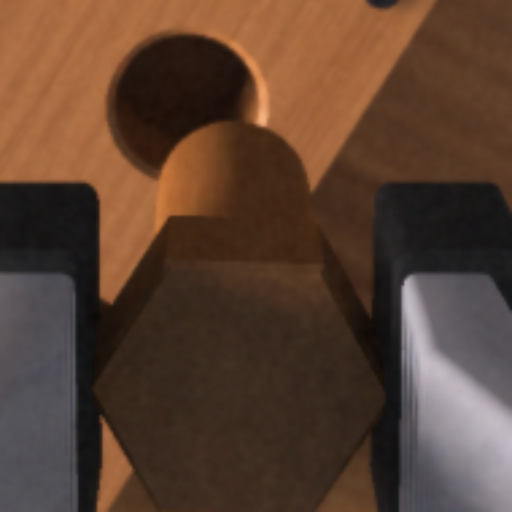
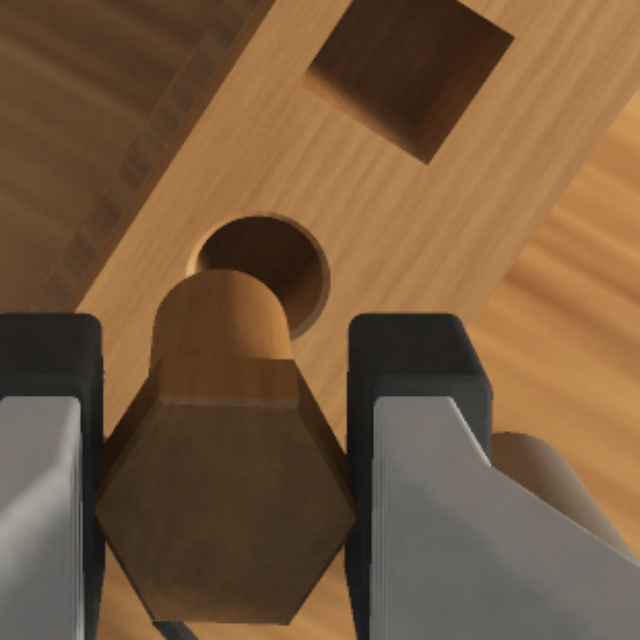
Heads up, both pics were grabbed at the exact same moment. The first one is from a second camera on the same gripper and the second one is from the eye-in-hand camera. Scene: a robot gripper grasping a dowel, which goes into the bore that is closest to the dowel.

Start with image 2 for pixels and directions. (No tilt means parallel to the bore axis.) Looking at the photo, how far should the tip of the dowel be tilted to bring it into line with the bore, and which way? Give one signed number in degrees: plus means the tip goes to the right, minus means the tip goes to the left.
2.8°

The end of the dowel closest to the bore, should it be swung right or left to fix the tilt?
It should be swung right.

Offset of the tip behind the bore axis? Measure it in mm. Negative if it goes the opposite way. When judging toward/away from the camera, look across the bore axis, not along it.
-2.1

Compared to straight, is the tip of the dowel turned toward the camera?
No

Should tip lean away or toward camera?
toward
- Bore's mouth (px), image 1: (187, 107)
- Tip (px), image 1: (234, 194)
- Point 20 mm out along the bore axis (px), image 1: (195, 157)
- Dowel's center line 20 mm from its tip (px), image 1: (236, 272)
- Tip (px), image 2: (220, 334)
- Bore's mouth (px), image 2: (258, 280)
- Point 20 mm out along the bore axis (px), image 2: (254, 342)
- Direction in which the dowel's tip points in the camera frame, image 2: [0.00, -0.19, 0.98]
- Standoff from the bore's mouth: 24.1 mm
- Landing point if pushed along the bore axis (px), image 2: (229, 260)
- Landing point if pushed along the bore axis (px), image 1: (219, 129)

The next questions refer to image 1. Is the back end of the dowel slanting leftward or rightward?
It slants leftward.

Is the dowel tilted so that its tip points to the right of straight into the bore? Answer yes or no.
yes
